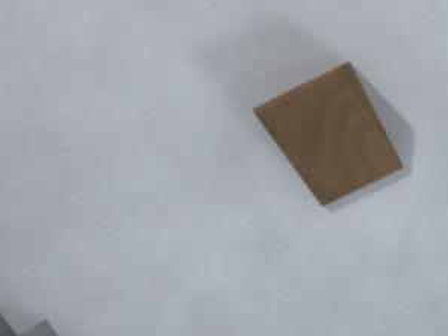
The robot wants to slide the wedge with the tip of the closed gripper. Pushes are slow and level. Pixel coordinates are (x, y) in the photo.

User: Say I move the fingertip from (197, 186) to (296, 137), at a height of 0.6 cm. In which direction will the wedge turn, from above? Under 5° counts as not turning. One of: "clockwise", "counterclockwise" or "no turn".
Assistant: no turn
